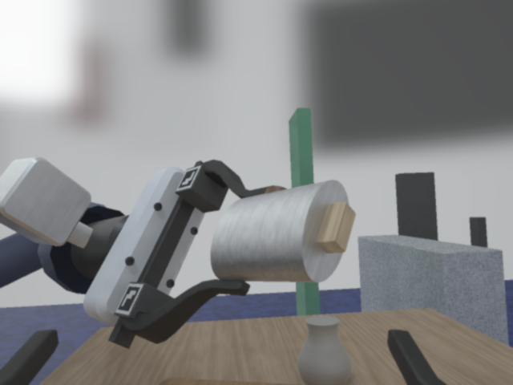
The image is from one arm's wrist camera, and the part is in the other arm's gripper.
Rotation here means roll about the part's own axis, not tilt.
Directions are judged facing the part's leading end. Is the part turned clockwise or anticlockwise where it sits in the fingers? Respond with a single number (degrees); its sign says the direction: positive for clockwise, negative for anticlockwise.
4
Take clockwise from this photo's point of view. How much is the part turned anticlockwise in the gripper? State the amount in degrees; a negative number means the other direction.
-4
